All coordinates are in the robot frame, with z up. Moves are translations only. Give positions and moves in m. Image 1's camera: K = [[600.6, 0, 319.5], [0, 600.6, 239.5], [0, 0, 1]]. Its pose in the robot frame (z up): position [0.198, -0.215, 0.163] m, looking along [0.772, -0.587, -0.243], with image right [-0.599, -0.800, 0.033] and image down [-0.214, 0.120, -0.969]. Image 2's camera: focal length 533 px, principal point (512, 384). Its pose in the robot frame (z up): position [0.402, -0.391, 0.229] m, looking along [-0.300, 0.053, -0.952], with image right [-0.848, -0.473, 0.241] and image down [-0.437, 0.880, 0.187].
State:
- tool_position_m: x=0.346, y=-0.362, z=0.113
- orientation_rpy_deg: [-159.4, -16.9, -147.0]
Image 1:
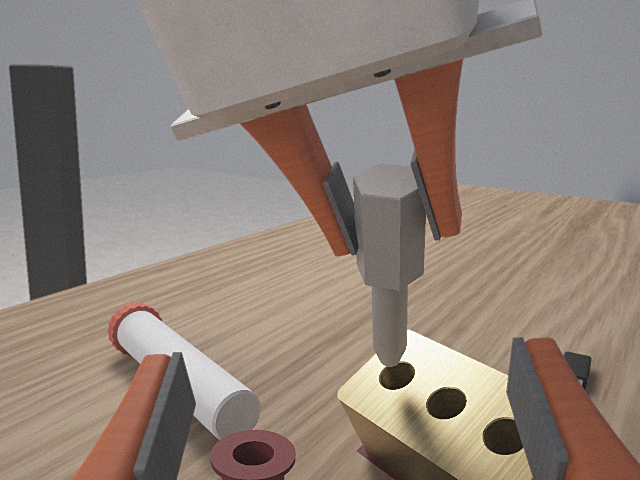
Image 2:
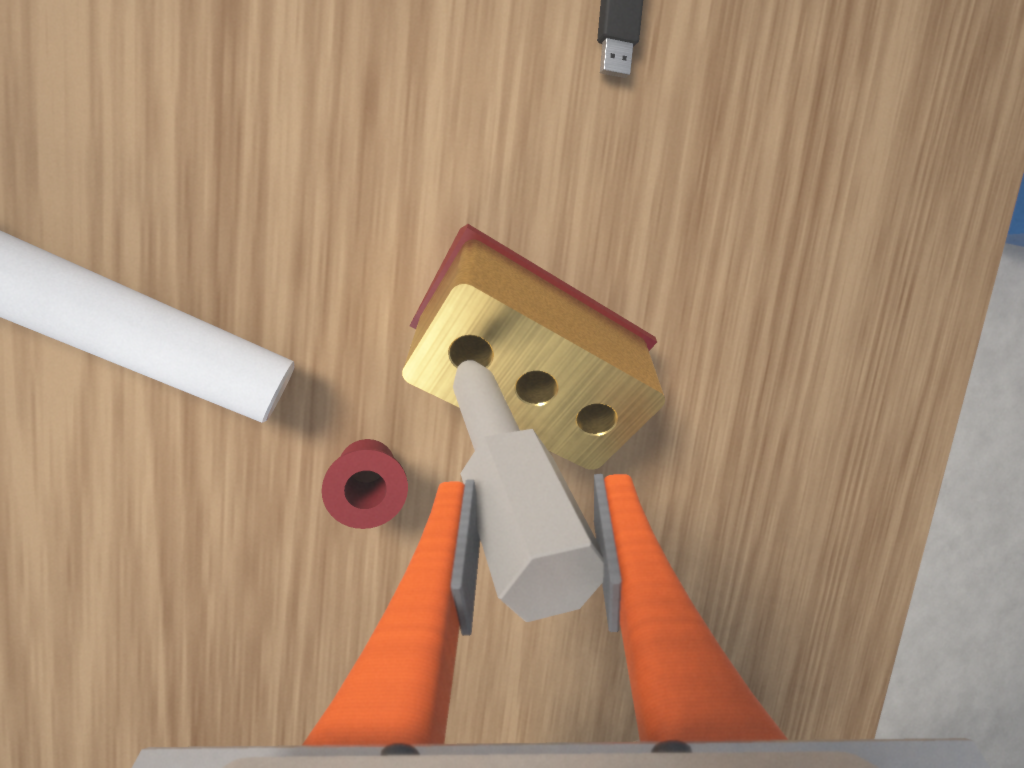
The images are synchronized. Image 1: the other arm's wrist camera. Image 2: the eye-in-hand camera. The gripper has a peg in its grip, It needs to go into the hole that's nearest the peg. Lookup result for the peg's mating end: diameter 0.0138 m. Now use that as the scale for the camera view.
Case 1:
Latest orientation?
[-159.4, -16.9, -147.0]
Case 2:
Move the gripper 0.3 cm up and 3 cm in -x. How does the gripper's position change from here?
x=-0.030, y=0.000, z=0.003
